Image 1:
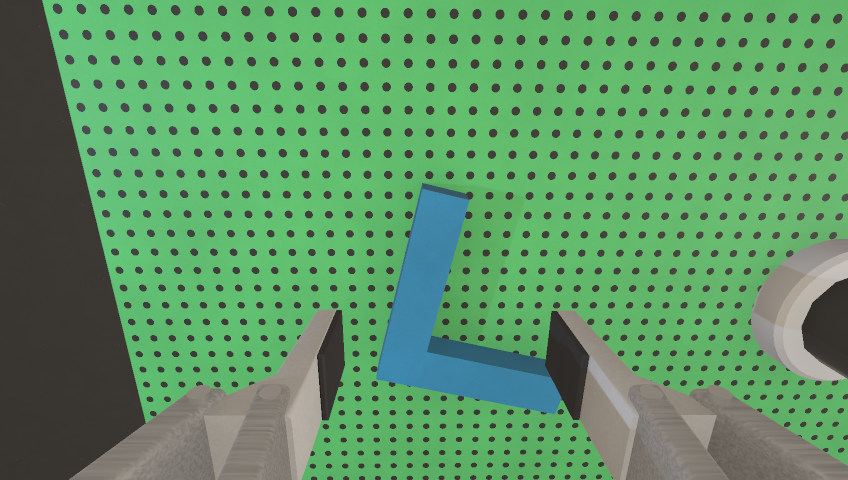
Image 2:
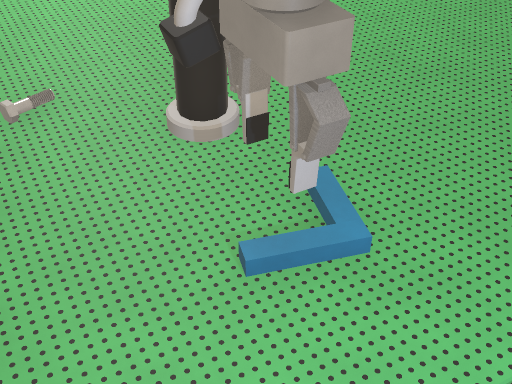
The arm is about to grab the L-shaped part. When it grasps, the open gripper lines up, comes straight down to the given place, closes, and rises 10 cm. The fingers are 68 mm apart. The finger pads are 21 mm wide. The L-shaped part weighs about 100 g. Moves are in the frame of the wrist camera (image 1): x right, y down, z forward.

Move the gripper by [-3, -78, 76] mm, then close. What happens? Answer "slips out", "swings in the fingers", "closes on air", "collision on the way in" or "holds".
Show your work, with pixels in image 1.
Open fingertips: [367, 152] and [496, 153]
Their height above the table: 15 mm
Way in: clear.
Between the pads: nothing. They close 8 mm to the side of it.
Answer: closes on air

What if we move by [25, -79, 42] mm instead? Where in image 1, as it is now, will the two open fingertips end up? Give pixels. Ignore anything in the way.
[421, 134] and [575, 136]

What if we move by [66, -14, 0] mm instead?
[542, 297] and [744, 298]
